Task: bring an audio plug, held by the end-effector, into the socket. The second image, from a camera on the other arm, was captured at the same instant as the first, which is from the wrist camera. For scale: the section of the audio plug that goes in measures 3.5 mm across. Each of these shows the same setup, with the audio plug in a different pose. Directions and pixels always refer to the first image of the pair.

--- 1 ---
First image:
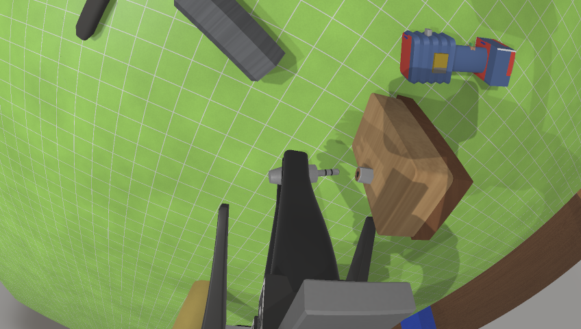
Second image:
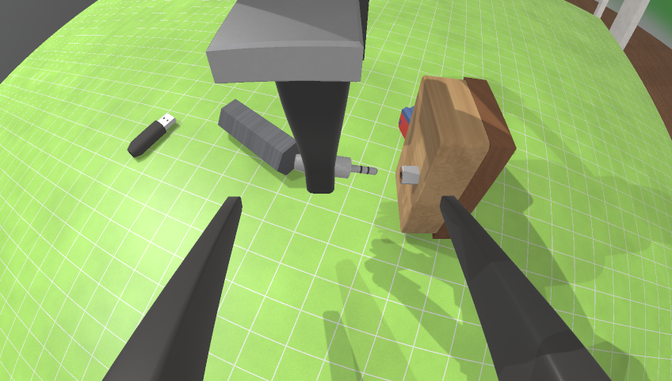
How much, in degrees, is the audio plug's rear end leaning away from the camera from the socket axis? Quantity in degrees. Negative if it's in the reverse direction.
-8
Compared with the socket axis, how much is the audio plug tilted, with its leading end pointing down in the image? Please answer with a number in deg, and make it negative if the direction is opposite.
-11
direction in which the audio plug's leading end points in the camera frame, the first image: [0.96, -0.06, 0.27]

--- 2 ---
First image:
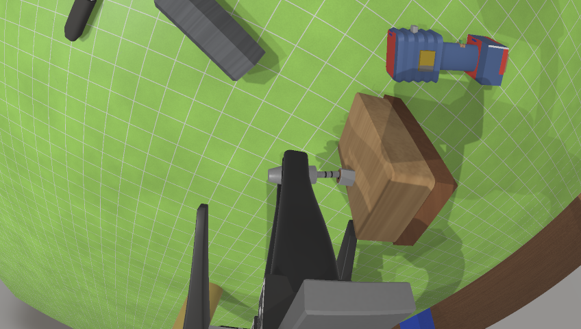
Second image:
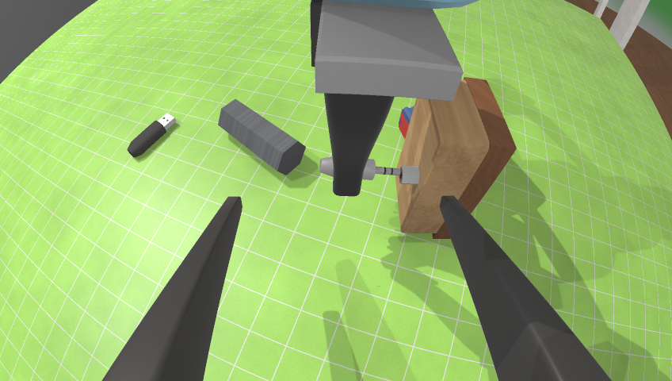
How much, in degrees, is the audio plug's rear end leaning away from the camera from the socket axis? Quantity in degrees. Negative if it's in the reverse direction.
-5
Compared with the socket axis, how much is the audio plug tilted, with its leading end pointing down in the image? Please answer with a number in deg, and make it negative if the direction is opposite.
-9
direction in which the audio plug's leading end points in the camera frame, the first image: [0.98, -0.01, 0.21]

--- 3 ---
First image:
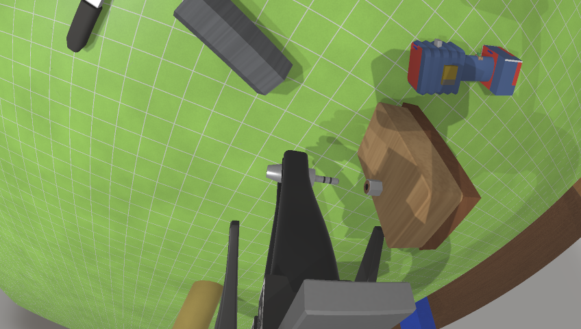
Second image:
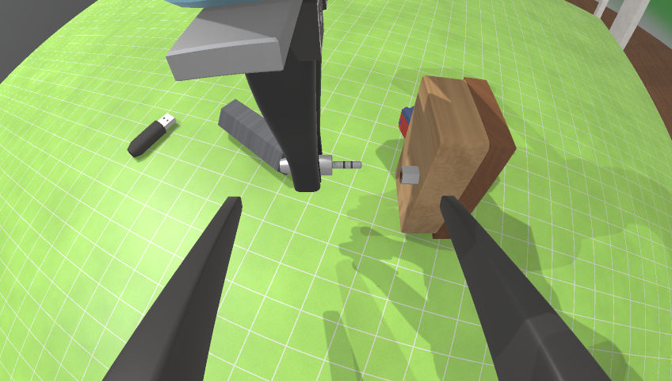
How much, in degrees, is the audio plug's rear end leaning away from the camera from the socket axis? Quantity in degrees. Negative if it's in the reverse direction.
3
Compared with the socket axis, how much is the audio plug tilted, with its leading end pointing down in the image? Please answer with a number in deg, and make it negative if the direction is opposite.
3
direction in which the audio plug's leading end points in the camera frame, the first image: [0.98, 0.15, 0.12]
